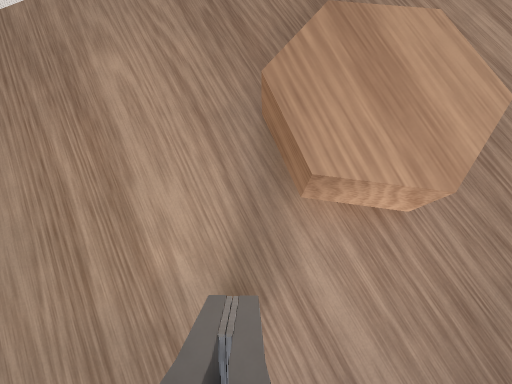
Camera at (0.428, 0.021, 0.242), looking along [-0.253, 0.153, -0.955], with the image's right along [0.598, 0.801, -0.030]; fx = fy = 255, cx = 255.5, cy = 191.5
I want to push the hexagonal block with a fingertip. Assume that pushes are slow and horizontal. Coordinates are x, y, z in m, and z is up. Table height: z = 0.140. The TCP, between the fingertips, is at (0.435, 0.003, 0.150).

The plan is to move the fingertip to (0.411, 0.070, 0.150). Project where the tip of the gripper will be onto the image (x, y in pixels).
(339, 155)

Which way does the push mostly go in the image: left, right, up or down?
up

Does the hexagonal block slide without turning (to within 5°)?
Yes.

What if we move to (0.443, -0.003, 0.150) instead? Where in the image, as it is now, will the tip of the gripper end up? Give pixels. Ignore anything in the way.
(233, 356)

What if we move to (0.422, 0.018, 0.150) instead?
(248, 260)

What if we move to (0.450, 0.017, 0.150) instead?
(297, 336)

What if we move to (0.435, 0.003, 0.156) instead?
(232, 324)
